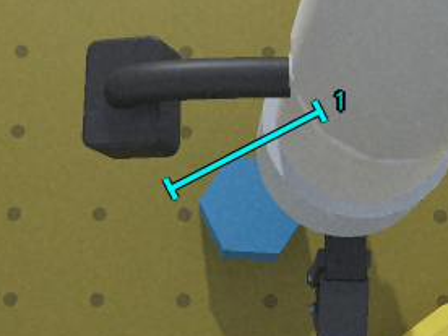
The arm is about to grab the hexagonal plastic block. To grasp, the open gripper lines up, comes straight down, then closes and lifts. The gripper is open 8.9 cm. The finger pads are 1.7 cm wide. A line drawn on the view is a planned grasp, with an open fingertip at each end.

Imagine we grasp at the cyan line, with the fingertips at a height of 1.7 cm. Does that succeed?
No
